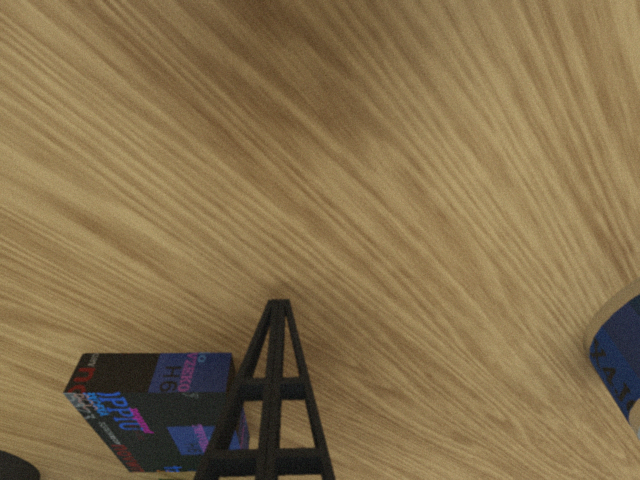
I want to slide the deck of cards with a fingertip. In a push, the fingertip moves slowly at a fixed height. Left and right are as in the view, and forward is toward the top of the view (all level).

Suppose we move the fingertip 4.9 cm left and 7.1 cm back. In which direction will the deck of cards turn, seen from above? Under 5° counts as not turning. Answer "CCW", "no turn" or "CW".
no turn

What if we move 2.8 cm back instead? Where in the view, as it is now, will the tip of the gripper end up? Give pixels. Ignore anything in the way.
[284, 354]

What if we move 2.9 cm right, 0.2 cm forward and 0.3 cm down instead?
[373, 289]
